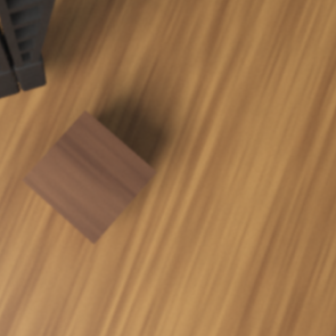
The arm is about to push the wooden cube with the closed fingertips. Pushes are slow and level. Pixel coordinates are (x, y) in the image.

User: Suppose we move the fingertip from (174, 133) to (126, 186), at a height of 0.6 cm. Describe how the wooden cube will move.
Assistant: It slides, and turns clockwise by about 35° (seen from above).
